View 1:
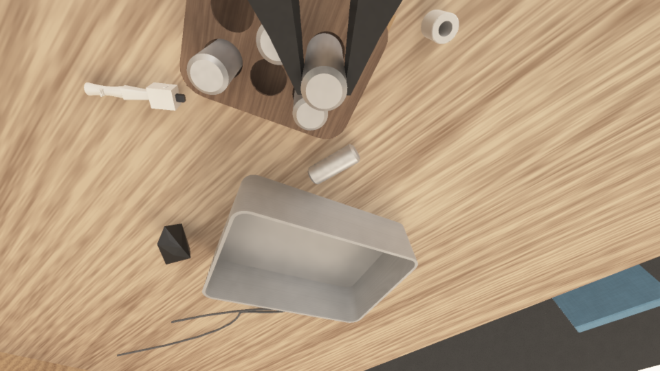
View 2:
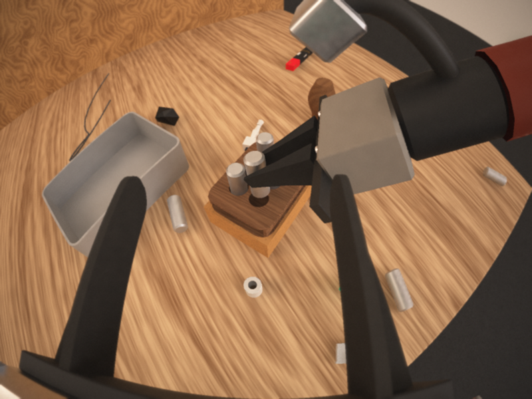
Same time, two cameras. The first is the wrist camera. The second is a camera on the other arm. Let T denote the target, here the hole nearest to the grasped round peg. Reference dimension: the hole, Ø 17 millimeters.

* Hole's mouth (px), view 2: (258, 198)
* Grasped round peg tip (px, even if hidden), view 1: (324, 52)
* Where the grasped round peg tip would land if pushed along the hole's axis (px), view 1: (323, 47)
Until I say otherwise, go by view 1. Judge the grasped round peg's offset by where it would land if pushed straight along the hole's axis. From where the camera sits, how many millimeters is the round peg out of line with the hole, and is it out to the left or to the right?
1.3 mm, to the left
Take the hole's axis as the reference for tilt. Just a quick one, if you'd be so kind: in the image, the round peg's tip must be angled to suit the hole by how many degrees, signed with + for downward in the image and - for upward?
+6°
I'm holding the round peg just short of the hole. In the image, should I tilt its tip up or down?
Down
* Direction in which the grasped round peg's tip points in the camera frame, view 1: [-0.01, -0.68, 0.73]
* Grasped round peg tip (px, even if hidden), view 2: (261, 191)
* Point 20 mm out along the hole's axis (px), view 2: (257, 184)
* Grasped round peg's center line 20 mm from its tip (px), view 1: (324, 69)
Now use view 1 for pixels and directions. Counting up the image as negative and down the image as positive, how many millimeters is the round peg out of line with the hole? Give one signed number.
-2.0 mm
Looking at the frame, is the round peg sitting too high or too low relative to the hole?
Too high
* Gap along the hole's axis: 8.3 mm
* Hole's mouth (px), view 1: (326, 52)
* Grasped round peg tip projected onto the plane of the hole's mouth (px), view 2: (261, 197)
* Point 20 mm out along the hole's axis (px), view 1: (329, 63)
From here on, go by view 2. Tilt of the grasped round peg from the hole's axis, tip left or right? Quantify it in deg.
Right, 5°
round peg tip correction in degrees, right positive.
-5
